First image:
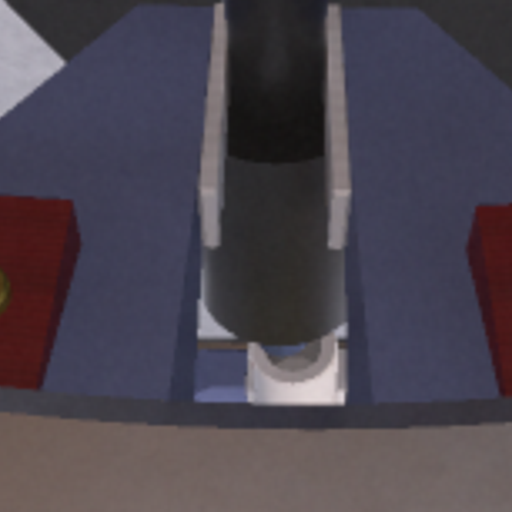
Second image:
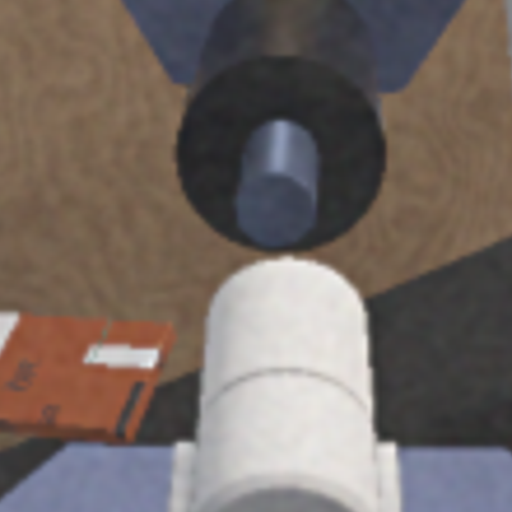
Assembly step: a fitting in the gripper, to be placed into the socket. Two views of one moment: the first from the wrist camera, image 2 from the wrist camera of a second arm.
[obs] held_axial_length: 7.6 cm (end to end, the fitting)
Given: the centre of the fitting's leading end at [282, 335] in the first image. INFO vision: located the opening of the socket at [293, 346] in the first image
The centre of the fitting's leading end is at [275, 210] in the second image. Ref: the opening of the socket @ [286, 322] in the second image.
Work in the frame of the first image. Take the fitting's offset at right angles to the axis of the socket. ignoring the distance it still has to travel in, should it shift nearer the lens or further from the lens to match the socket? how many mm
further from the lens, 3.2 mm
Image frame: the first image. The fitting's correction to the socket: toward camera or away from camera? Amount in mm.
Away from camera, 3.2 mm.
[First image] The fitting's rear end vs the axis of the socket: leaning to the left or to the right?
Right
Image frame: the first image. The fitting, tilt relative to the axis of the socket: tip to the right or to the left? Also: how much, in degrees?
Left, 2°
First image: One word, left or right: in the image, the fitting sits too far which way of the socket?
left
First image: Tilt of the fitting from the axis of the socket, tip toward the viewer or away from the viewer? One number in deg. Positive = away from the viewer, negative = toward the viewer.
-8
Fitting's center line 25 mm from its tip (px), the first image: [280, 208]
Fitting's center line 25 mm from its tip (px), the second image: [284, 111]
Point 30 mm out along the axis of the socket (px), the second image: [287, 135]
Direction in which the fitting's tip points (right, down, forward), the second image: [-0.04, 0.37, -0.93]
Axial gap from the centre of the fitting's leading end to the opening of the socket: 10.8 mm
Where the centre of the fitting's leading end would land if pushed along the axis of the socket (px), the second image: [274, 285]
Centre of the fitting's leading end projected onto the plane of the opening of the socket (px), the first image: [285, 368]
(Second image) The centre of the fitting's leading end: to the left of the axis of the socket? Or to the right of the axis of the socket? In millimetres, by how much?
Left, 0.9 mm
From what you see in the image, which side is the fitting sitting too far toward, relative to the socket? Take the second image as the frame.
The left
